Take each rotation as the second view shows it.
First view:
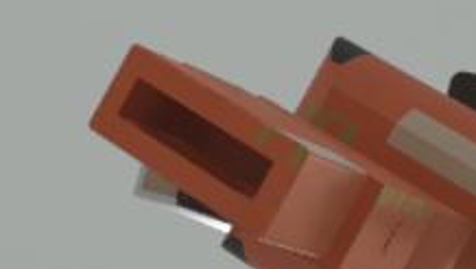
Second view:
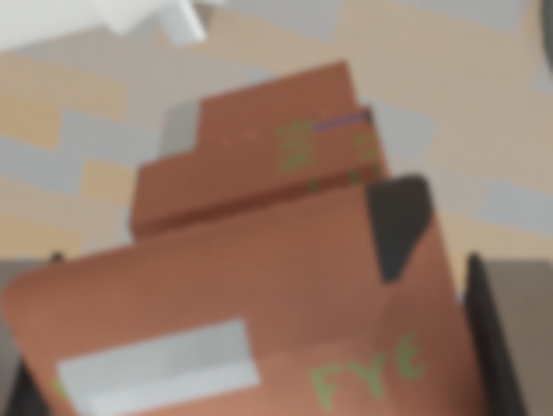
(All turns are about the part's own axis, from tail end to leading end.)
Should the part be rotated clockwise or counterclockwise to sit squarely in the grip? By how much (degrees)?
clockwise, 17°
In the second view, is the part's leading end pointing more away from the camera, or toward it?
away
